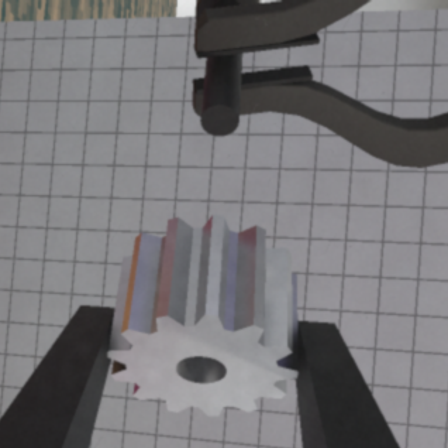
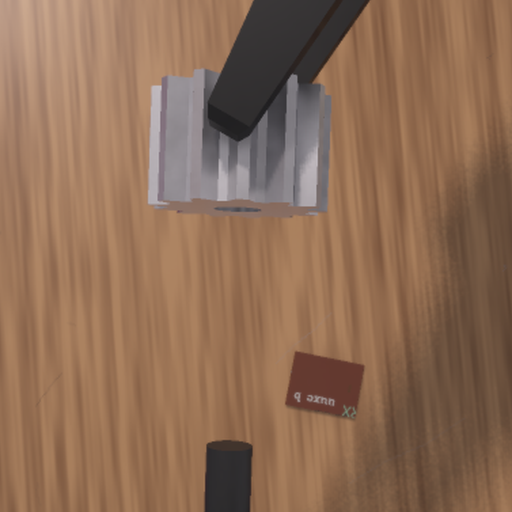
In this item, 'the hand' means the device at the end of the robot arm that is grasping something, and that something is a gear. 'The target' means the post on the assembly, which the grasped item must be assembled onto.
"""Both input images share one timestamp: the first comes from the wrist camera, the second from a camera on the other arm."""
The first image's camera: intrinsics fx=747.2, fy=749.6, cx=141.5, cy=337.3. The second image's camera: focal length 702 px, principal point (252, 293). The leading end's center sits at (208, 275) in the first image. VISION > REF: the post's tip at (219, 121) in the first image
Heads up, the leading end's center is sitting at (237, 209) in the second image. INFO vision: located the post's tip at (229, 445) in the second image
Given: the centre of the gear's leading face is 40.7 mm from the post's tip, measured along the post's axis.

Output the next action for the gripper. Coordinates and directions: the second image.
It's lined up and straight, so slide it straight on.
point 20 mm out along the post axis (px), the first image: (214, 190)
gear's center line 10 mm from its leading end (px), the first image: (204, 321)
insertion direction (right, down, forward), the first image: [0.11, -0.83, 0.55]
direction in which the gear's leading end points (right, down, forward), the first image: [0.11, -0.83, 0.55]
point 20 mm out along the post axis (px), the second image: (233, 329)
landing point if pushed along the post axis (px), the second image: (229, 445)
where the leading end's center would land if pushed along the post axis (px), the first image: (219, 121)
